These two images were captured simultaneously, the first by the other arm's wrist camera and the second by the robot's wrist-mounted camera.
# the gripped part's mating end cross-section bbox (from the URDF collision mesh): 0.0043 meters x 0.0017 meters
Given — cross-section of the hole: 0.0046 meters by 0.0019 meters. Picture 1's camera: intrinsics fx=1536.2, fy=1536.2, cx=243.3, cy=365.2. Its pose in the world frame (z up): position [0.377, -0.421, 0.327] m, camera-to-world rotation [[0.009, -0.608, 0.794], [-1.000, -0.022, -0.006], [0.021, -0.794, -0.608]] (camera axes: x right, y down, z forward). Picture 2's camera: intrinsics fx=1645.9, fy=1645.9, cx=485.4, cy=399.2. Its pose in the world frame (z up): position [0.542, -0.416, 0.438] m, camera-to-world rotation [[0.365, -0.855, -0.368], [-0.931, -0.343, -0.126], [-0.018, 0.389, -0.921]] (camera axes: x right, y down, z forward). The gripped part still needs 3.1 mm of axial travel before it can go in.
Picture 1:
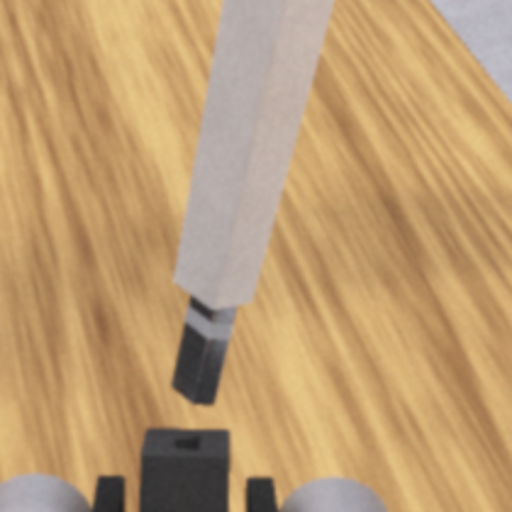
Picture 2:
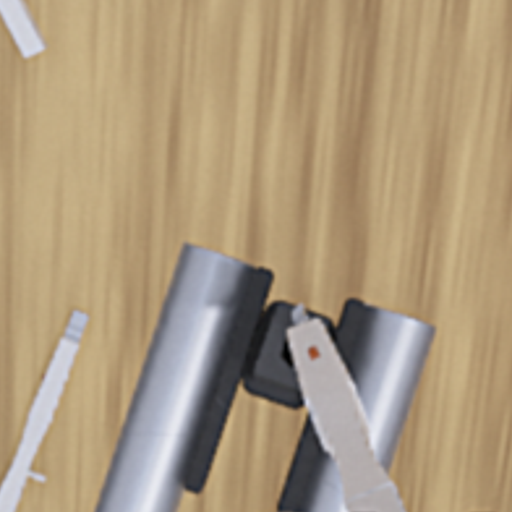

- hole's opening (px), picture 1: (186, 442)
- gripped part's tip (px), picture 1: (189, 393)
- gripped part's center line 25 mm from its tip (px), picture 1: (258, 85)
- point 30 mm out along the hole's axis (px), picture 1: (193, 32)
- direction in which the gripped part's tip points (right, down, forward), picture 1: [-0.21, 0.86, 0.47]
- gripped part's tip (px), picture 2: (301, 321)
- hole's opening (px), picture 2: (292, 346)
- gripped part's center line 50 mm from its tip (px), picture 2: (359, 470)
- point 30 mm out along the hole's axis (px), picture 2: (301, 325)
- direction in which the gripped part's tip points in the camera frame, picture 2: [-0.21, -0.31, 0.93]
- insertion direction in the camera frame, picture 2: [-0.15, 0.04, 0.99]
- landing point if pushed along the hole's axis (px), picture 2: (300, 323)
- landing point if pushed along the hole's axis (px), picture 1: (188, 433)
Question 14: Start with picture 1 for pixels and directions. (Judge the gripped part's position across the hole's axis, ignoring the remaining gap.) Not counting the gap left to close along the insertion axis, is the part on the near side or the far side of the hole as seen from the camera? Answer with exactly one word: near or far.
far
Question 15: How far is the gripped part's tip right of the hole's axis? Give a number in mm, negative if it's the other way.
0
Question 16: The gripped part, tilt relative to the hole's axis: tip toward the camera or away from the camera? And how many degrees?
away, 19°
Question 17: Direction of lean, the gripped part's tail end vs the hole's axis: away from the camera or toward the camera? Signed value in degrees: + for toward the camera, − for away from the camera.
19
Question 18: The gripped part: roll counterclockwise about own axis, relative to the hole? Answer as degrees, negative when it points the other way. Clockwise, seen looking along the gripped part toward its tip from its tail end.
42
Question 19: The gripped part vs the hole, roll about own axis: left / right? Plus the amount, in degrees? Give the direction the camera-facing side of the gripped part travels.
right, 42°
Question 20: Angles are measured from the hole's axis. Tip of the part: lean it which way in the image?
Right
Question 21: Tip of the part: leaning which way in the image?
Left
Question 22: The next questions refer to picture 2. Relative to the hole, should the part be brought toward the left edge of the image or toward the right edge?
It should be brought toward the left edge.
